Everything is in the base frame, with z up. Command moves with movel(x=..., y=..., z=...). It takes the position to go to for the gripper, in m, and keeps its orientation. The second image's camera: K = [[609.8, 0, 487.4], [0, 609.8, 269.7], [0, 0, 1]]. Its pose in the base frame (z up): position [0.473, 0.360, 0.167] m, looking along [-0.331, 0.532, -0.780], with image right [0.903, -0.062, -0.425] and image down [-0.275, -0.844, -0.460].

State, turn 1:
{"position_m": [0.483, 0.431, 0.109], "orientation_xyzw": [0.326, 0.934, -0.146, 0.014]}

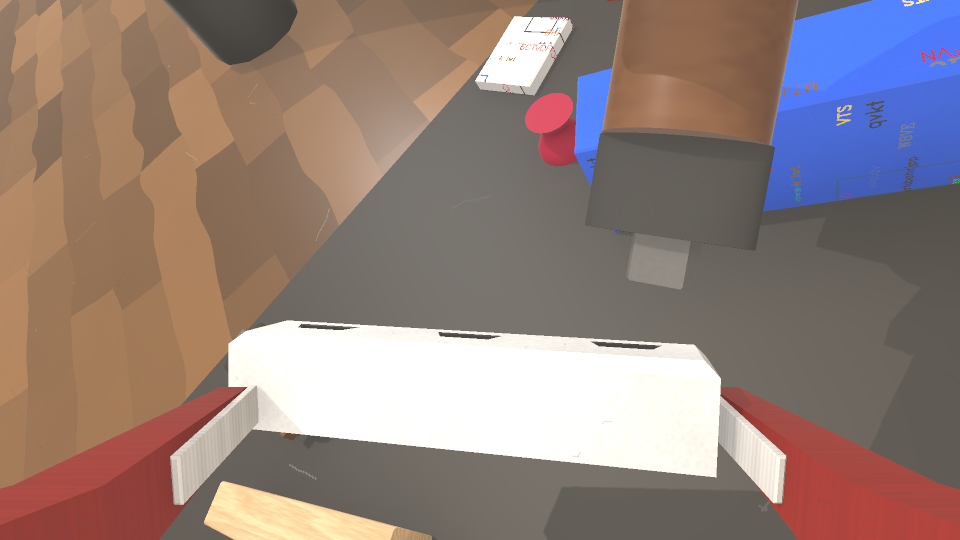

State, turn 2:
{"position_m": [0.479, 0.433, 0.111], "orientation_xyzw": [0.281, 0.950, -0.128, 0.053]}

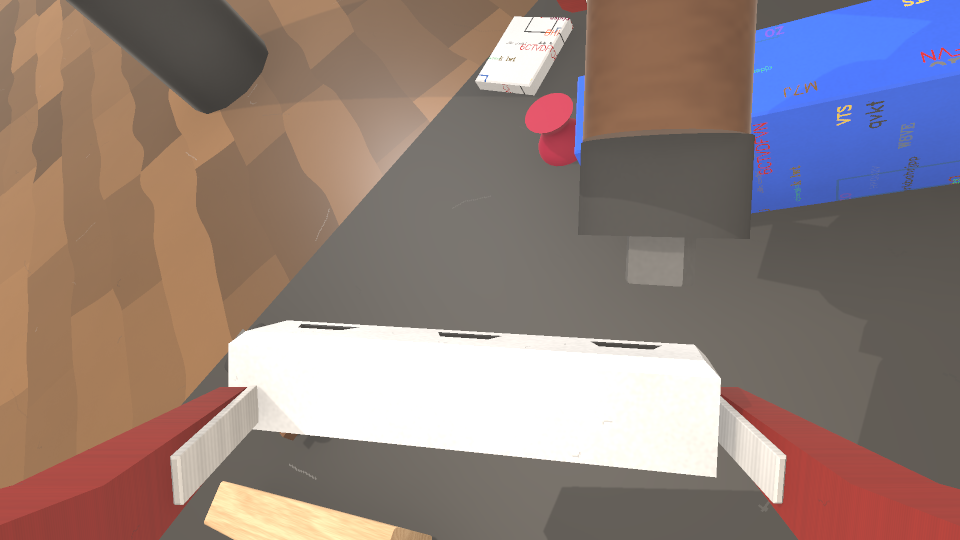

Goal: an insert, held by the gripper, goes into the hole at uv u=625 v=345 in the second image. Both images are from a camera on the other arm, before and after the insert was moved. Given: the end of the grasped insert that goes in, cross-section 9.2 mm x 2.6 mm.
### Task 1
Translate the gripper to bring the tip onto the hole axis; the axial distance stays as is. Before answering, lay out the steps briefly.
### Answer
Now at [0.479, 0.433, 0.111]
Move by [-0.005, 0.009, -0.011]
x: 0.479 - 0.005 = 0.474
y: 0.433 + 0.009 = 0.442
z: 0.111 - 0.011 = 0.100
Final answer: movel(x=0.474, y=0.442, z=0.100)

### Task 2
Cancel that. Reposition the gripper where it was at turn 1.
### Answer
movel(x=0.483, y=0.431, z=0.109)

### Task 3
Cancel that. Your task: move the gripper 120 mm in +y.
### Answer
movel(x=0.479, y=0.553, z=0.111)
